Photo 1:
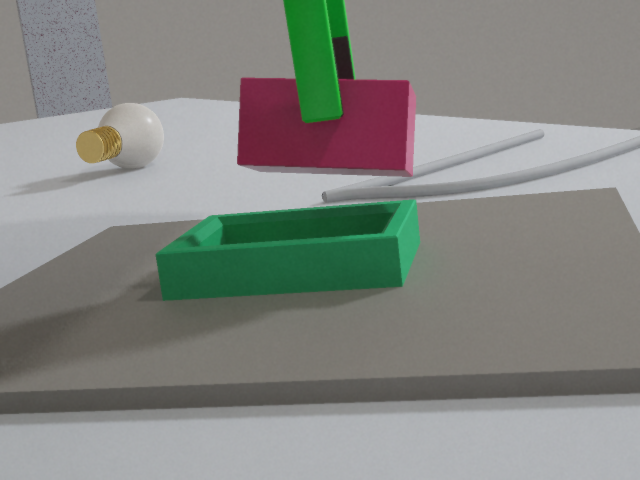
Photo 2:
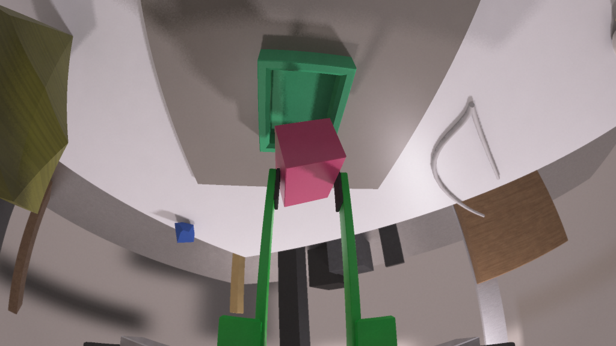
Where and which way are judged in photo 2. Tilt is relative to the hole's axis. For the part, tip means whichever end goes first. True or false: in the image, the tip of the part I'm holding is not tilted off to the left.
False

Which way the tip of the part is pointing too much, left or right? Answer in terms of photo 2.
It points too much to the left.

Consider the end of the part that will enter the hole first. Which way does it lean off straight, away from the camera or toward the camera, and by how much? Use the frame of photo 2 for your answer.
Toward the camera, 8°

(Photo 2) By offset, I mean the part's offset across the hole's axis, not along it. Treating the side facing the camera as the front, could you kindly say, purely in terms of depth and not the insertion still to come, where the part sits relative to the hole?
Behind it

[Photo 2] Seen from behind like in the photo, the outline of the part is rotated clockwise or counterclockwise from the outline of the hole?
counterclockwise

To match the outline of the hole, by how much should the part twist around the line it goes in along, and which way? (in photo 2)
Clockwise, 2°.

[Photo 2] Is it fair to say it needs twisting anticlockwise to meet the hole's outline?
No

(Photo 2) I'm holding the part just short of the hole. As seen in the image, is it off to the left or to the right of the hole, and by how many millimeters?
To the left, 1.5 mm
